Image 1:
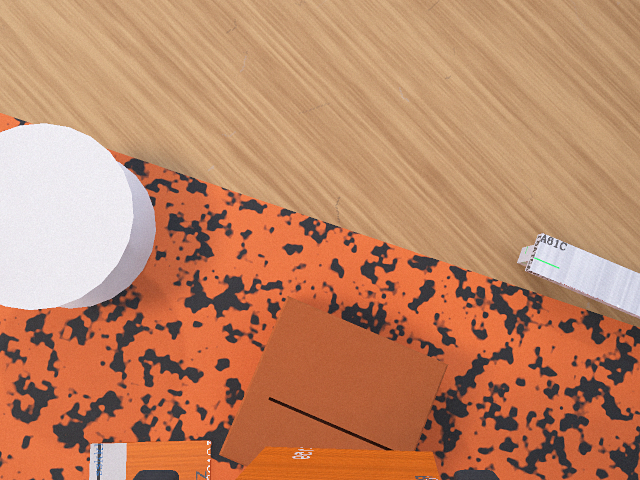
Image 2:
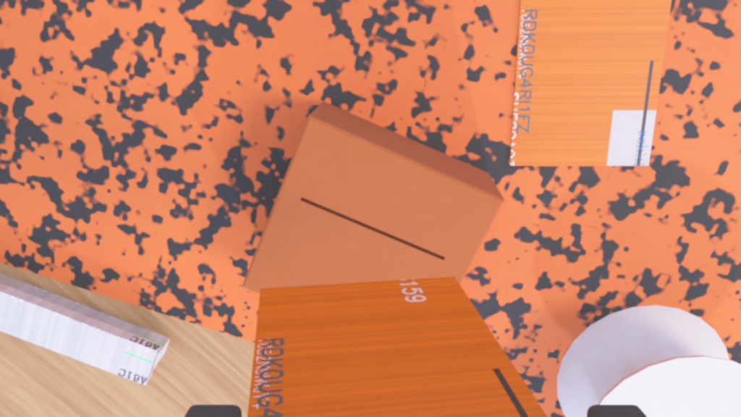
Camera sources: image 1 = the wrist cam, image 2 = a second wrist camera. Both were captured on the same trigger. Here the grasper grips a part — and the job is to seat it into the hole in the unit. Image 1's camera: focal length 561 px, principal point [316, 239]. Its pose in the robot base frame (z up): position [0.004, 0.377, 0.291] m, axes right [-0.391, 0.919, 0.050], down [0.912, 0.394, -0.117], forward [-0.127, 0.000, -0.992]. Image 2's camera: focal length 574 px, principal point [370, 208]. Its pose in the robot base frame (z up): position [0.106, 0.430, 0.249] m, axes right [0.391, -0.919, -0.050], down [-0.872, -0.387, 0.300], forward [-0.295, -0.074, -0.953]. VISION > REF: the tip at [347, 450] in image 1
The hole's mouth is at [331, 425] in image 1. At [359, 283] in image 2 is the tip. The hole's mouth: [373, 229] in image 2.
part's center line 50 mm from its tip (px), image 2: [390, 393]
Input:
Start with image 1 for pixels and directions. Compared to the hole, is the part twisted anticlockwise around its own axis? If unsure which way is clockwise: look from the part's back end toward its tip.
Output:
yes
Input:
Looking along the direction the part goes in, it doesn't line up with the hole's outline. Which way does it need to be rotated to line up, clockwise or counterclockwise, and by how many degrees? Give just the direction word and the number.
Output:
clockwise 23
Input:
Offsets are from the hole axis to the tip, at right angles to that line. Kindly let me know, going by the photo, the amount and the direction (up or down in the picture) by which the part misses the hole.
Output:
Up, 0.8 mm
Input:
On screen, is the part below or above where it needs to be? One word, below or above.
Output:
above
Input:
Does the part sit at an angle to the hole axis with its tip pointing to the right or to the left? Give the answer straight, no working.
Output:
right
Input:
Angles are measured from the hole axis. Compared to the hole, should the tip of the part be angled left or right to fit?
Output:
Left.
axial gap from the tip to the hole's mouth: 42.9 mm
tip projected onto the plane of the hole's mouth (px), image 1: [336, 422]
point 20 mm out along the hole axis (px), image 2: [370, 250]
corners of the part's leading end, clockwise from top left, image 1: [270, 446], [428, 451], [428, 454], [270, 449]
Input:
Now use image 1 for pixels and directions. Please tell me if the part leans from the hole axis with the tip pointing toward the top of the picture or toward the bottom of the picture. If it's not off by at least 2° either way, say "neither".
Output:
neither
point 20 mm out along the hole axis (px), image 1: [335, 436]
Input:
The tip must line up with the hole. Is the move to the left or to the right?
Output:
left
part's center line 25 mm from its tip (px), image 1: [340, 472]
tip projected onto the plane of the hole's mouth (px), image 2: [367, 231]
